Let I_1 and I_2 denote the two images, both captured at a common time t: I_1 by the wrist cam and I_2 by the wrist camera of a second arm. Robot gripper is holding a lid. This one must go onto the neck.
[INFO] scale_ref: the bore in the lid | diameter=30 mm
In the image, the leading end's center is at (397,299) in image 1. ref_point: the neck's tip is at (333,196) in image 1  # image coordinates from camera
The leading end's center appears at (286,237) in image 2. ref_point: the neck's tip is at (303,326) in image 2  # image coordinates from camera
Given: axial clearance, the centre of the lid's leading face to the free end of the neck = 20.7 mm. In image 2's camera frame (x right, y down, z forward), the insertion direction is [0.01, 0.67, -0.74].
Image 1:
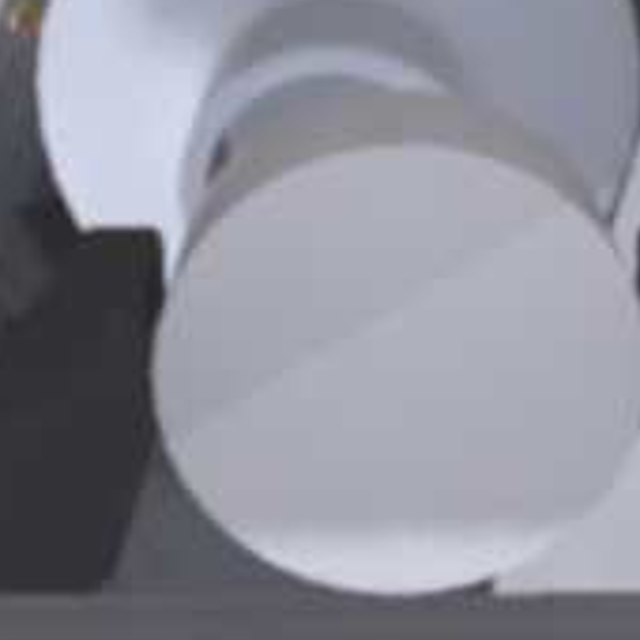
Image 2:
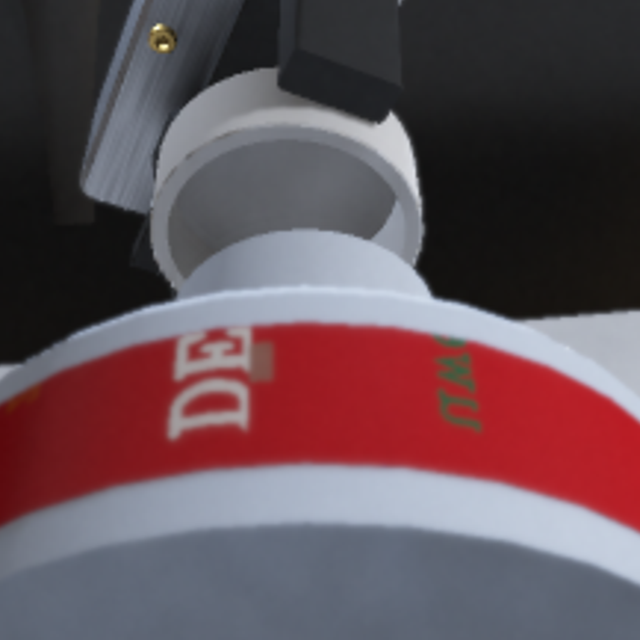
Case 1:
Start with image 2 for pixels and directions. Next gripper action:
Shift the lid 2.0 mm to the right and 5.3 mm toward the viewer. Then slide it straight on.
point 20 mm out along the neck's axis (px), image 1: (325,293)
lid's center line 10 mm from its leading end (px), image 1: (402,362)
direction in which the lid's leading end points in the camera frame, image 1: [-0.03, -0.26, 0.96]
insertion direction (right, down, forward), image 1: [-0.02, -0.26, 0.96]
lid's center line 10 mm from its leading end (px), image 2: (286,189)
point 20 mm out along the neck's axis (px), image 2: (302,209)
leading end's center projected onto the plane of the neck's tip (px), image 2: (285,360)
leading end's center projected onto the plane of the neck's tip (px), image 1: (394,197)
